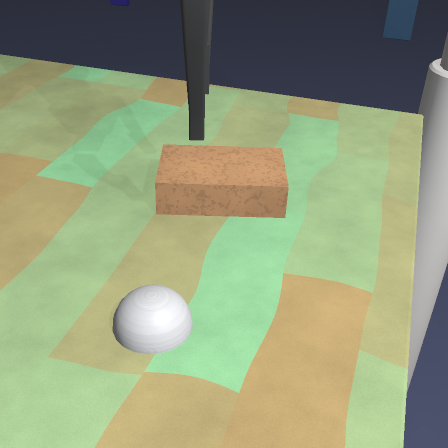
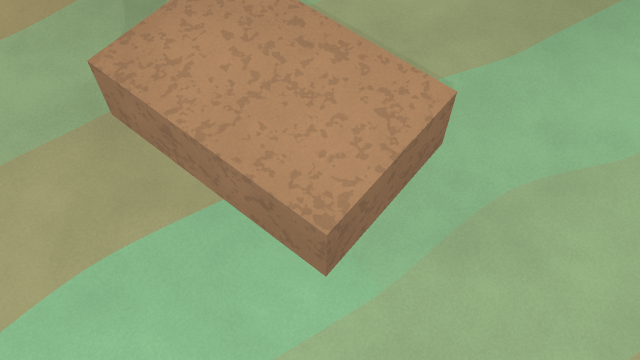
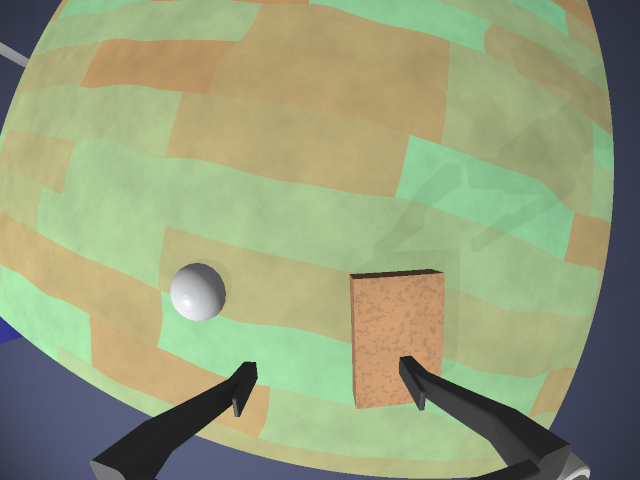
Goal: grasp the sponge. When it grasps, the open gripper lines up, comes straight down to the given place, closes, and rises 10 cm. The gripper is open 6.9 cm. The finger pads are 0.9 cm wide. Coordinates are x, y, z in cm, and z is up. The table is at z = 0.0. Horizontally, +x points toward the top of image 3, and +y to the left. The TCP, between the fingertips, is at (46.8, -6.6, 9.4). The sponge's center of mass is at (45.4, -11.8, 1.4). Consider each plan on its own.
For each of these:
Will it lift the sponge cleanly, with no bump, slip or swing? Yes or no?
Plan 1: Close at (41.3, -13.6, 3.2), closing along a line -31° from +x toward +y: No
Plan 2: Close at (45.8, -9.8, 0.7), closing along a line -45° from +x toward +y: No
